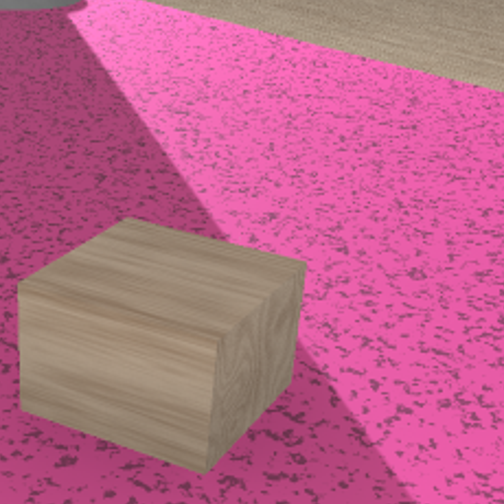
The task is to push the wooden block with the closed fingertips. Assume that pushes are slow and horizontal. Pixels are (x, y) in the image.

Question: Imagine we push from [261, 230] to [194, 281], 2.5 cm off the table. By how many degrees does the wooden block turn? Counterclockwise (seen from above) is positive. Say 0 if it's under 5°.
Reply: 0
